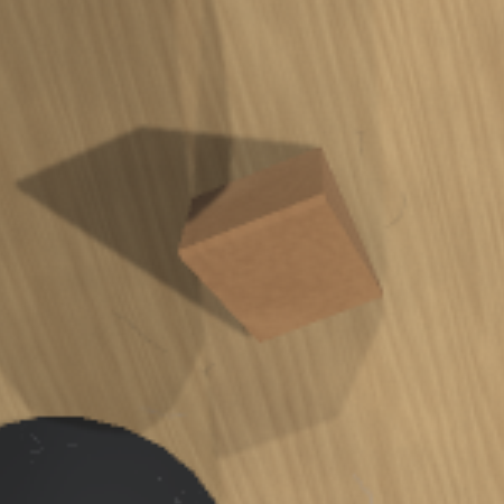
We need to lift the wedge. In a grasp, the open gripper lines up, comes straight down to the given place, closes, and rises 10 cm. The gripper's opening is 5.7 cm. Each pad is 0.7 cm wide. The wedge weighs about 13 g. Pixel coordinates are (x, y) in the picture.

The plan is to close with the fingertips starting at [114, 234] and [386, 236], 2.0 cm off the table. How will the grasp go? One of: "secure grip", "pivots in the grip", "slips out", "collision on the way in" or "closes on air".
secure grip
